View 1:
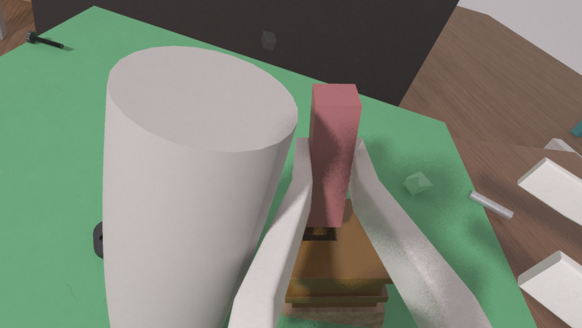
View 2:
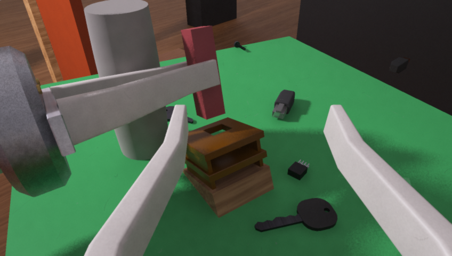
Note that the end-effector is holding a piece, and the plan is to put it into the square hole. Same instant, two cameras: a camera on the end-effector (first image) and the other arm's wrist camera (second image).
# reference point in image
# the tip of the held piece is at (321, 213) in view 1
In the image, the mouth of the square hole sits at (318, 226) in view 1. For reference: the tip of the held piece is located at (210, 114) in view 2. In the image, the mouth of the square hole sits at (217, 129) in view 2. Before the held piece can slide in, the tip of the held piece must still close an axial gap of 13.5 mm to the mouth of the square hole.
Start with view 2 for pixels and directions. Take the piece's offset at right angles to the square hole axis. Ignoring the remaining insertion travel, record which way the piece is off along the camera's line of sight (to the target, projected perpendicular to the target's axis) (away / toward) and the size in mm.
Toward, 1.8 mm
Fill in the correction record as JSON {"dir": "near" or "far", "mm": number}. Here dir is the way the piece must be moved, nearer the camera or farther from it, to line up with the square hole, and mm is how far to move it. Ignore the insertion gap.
{"dir": "far", "mm": 1.8}
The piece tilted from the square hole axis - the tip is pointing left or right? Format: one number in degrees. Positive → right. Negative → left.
-1
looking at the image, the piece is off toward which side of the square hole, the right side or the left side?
the left side
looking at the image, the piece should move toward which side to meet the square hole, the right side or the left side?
the right side
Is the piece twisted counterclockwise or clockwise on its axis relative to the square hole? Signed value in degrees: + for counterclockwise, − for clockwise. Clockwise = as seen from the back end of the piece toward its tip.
0
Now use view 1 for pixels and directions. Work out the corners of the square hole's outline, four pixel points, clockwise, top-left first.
(301, 214), (333, 214), (337, 240), (302, 240)
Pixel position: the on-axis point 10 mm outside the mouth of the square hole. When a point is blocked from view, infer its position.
(320, 213)
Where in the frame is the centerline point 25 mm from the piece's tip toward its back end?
(326, 173)
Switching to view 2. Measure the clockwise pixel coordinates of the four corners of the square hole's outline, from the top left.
(203, 130), (221, 123), (232, 128), (213, 135)
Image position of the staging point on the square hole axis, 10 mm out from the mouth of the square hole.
(215, 117)
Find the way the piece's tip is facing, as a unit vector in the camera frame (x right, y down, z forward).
[0.14, 0.92, 0.36]
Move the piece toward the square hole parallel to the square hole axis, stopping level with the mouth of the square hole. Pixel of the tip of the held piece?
(214, 130)
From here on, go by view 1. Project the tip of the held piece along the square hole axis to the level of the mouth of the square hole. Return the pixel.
(319, 232)
